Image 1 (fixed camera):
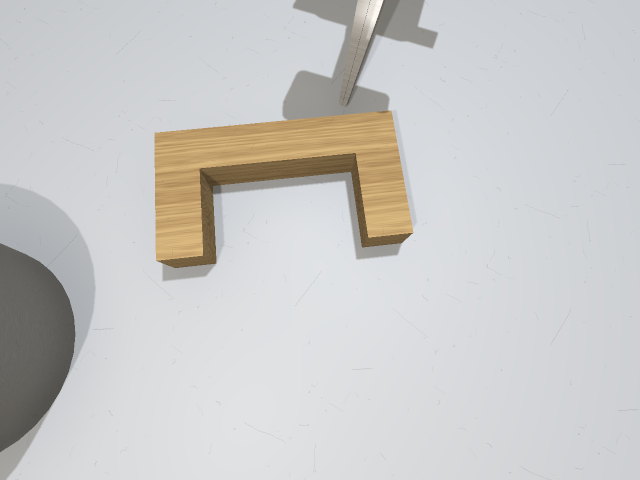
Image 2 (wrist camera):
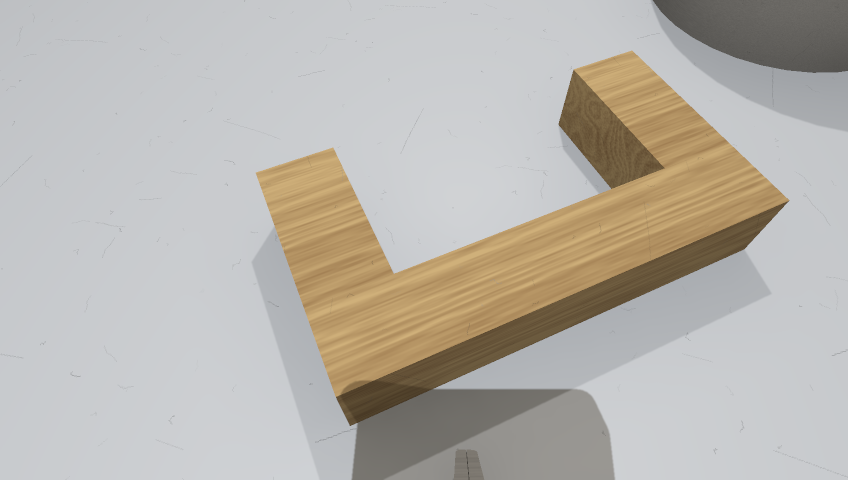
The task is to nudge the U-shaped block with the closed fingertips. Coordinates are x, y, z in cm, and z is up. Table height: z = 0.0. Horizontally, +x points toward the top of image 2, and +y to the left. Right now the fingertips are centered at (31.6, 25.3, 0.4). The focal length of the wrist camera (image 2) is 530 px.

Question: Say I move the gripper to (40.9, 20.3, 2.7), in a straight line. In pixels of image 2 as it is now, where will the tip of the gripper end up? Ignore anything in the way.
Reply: (601, 160)

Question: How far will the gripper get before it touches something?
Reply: About 3.6 cm
